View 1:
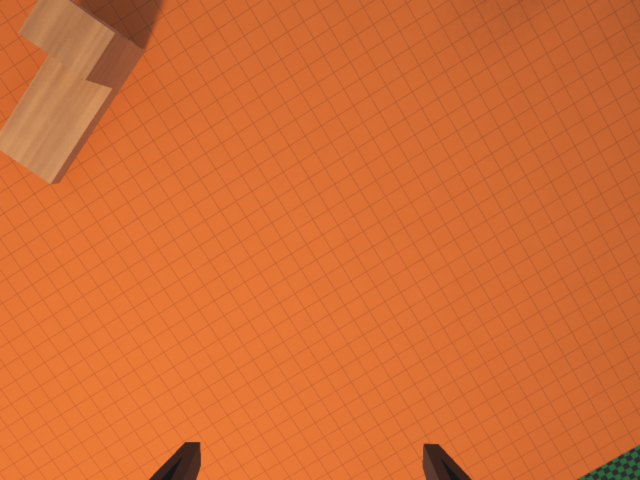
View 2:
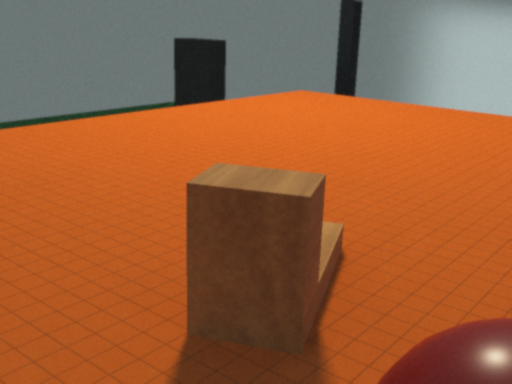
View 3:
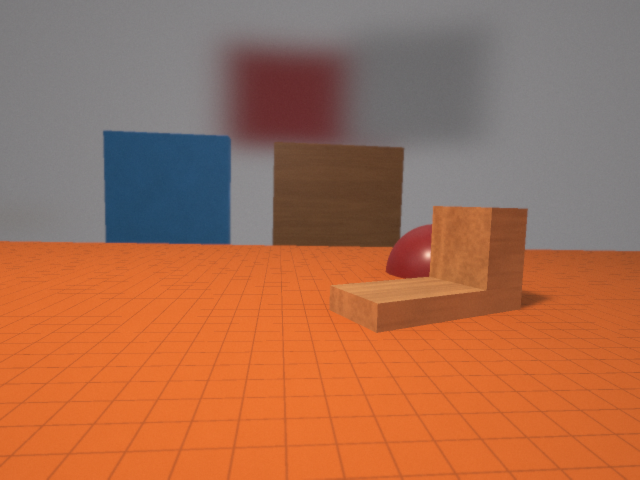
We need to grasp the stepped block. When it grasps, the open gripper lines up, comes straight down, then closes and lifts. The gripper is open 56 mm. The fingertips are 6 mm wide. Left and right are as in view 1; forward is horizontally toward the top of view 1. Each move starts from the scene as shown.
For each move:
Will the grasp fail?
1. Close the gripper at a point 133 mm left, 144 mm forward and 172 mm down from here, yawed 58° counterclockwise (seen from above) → Yes
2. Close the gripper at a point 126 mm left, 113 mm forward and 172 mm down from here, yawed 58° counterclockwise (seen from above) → Yes
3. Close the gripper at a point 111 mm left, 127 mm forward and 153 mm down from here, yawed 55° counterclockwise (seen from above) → No
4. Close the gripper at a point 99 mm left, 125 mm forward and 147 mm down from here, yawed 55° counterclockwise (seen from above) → No
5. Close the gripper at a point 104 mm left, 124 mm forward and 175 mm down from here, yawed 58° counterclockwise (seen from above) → No
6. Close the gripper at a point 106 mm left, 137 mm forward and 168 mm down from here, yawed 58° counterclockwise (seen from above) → No
